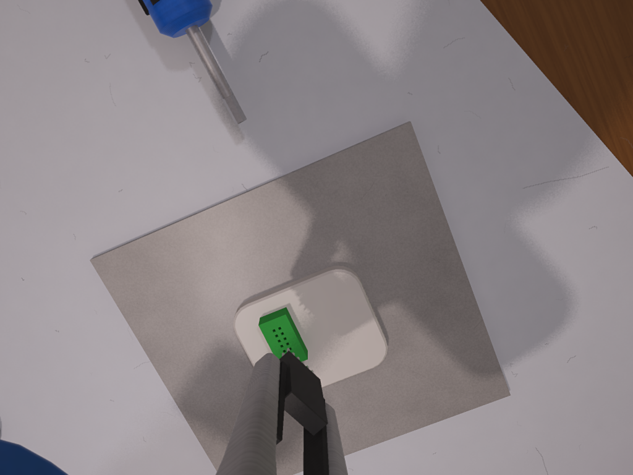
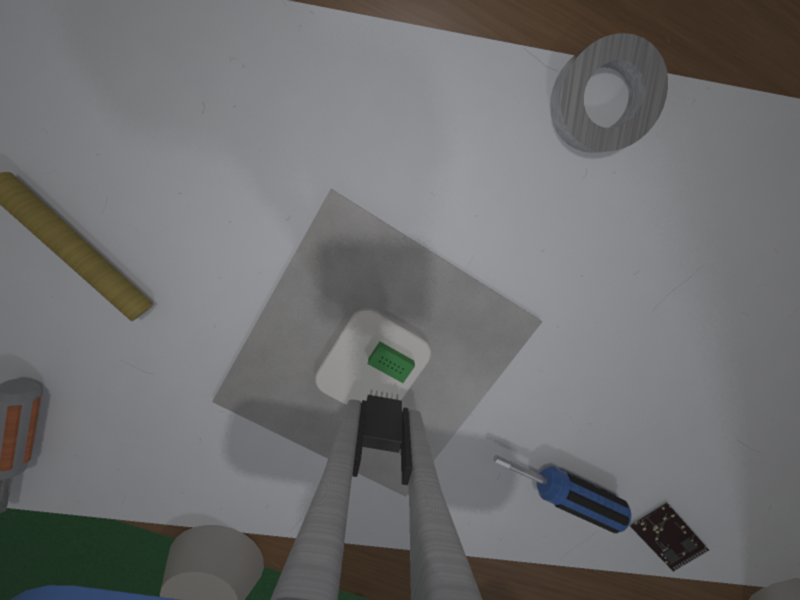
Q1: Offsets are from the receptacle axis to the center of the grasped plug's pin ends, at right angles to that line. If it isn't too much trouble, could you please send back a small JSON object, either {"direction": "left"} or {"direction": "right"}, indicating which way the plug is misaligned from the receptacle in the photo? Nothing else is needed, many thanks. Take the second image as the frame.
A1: {"direction": "left"}
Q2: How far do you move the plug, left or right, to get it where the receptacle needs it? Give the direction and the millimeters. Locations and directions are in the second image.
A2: 3.4 mm right
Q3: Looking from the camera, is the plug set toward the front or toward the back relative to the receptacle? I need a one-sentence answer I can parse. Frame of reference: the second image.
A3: It is set toward the back.
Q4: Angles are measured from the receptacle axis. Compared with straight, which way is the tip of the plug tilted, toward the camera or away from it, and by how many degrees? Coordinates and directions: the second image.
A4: Toward the camera, 5°
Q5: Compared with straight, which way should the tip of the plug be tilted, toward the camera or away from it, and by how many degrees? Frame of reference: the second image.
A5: Away from the camera, 5°
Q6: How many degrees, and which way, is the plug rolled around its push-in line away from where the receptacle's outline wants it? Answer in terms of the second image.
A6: 20° counterclockwise.
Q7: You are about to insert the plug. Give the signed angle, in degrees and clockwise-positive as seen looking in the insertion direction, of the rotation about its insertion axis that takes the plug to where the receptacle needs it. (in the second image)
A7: +20°
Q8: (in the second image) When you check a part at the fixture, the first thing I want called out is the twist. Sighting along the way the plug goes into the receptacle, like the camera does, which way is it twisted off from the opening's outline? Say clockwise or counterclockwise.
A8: counterclockwise
